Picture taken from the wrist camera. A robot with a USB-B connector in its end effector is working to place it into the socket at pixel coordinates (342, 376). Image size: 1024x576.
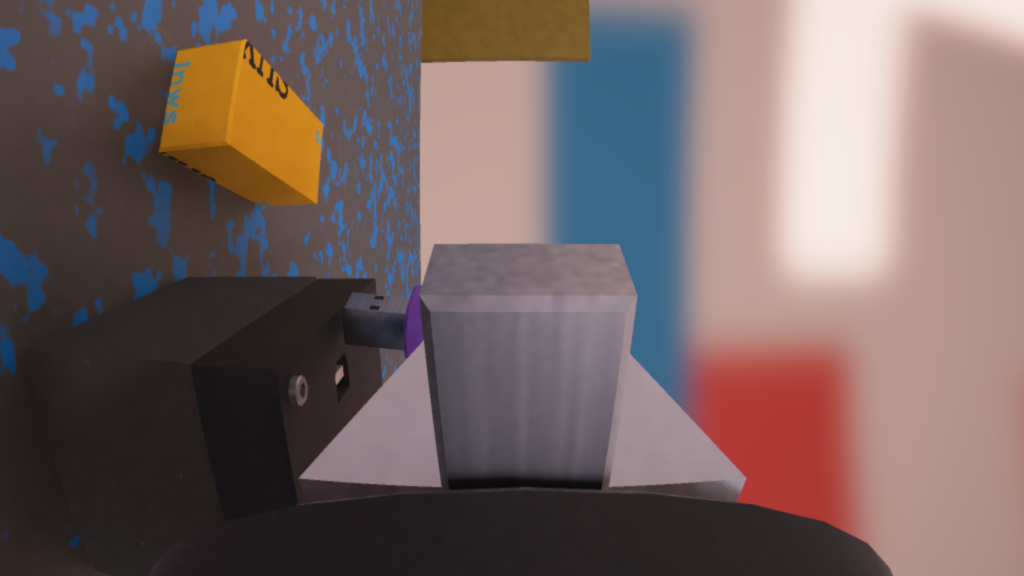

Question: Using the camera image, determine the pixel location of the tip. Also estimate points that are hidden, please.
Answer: (348, 316)

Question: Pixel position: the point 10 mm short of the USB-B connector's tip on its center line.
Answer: (400, 321)

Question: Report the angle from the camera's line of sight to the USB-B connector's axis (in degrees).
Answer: 75

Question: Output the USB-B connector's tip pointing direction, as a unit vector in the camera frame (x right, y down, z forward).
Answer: [-1.00, -0.09, -0.02]

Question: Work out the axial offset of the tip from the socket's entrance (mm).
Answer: 1.7

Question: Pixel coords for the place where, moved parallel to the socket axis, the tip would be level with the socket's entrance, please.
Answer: (340, 316)

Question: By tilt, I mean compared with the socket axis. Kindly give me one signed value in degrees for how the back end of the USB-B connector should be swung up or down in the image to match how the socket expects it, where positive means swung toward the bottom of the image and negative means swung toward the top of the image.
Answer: -5°

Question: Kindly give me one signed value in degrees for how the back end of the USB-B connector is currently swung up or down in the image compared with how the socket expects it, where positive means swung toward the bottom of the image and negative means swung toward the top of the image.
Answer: +5°

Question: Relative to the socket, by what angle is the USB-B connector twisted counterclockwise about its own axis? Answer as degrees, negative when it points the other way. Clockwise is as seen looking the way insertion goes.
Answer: 17

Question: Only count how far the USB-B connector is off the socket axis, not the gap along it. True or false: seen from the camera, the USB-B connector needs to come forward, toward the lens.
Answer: False
